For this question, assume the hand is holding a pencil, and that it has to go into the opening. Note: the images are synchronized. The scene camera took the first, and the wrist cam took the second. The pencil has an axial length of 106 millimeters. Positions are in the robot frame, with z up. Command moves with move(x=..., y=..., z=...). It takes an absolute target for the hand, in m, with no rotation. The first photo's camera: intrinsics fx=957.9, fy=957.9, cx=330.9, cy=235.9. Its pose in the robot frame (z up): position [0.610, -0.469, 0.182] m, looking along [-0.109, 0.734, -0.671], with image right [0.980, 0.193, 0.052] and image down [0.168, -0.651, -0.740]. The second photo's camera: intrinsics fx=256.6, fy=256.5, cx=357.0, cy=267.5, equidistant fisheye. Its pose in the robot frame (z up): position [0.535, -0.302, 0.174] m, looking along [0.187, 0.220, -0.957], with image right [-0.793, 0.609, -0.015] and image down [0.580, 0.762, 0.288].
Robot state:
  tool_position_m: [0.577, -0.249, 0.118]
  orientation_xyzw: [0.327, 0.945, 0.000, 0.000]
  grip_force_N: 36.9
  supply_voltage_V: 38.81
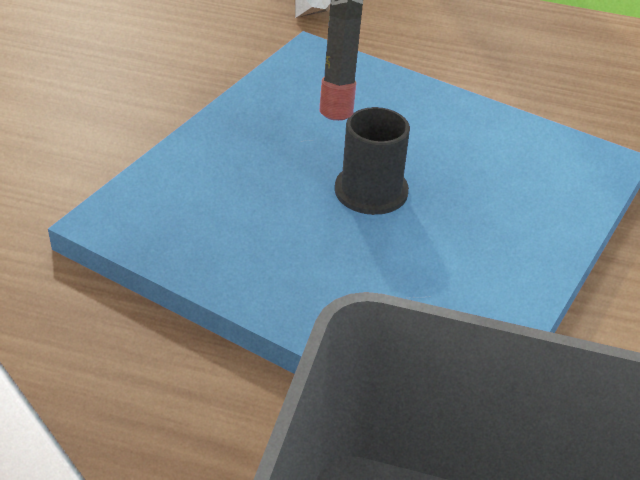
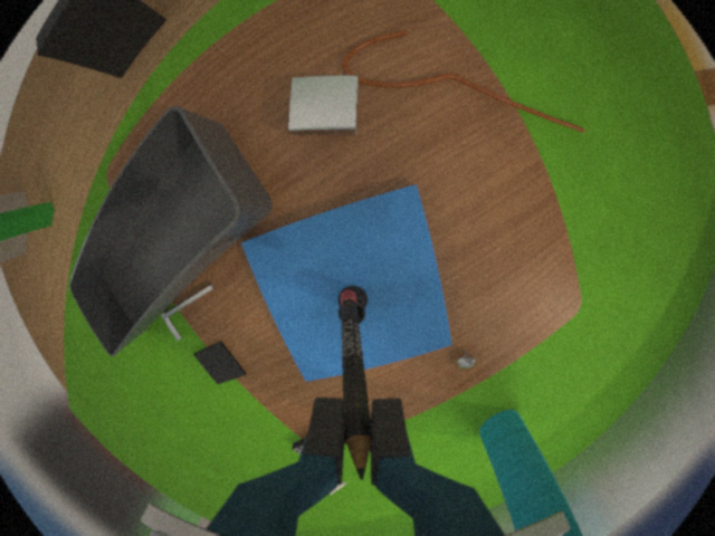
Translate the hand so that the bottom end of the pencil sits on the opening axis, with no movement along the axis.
move(x=0.587, y=-0.234, z=0.118)

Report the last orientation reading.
[0.327, 0.945, 0.000, 0.000]
